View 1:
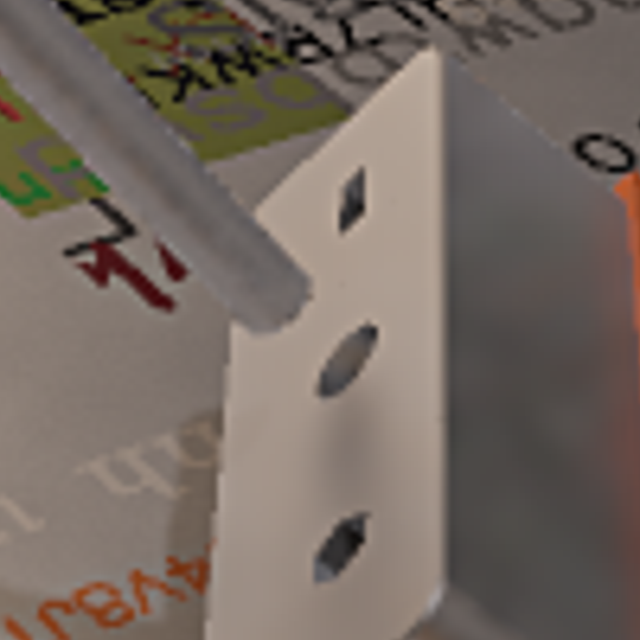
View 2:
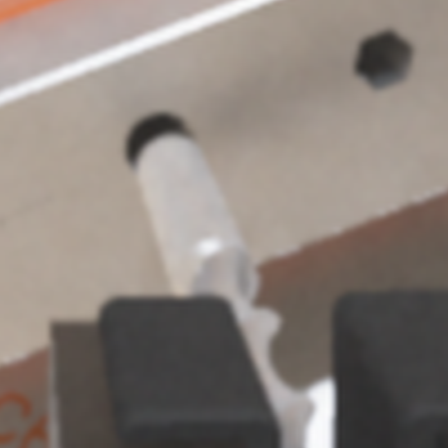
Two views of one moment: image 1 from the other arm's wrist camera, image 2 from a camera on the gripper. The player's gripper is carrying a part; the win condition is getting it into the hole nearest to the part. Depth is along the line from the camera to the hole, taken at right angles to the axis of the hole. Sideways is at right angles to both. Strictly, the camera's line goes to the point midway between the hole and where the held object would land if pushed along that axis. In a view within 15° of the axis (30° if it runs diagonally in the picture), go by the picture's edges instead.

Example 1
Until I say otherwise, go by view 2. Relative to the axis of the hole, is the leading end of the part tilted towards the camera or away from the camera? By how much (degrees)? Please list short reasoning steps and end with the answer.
If it were straight, the part would be seen about 23° from end-on
It's seen about 15° from end-on
Its rear end leans 23 - 15 = 8° towards the camera, so its leading end points away from the camera
So: Away, 8°
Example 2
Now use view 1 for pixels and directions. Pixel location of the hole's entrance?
x=346, y=362
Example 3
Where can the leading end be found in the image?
x=285, y=311
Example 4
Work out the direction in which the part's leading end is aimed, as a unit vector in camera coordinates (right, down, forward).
[0.64, 0.61, 0.46]
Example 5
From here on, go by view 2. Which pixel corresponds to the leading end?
x=171, y=168
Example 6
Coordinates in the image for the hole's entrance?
x=160, y=146
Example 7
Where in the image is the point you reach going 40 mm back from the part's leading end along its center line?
x=212, y=275
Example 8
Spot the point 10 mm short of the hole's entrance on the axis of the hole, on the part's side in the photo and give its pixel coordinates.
x=176, y=178
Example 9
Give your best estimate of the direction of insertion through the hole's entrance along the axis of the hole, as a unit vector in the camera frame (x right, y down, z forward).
[-0.17, -0.26, 0.95]
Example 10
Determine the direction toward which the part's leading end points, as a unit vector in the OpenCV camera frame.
[-0.07, -0.15, 0.99]
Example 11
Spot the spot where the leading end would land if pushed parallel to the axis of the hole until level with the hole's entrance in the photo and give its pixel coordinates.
x=159, y=144
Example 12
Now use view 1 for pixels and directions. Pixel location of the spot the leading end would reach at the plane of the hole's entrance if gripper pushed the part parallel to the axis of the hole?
x=349, y=359
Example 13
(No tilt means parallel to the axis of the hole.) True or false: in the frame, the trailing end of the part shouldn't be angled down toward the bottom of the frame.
False
